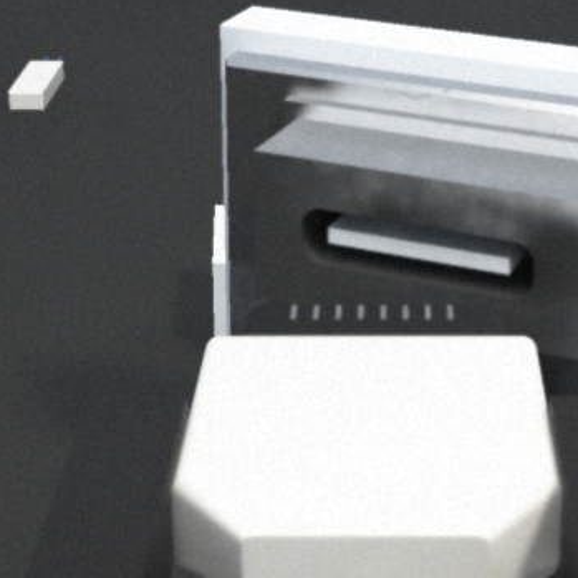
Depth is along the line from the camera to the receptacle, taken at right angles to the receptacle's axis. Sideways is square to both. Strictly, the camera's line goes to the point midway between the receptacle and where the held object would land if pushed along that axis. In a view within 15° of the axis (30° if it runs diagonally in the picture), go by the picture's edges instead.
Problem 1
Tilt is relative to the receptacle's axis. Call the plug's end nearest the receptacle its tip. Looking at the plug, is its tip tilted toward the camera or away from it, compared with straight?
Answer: away

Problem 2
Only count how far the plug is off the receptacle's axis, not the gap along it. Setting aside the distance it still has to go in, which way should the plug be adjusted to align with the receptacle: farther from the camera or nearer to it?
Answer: Nearer

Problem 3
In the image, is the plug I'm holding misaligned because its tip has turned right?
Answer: No
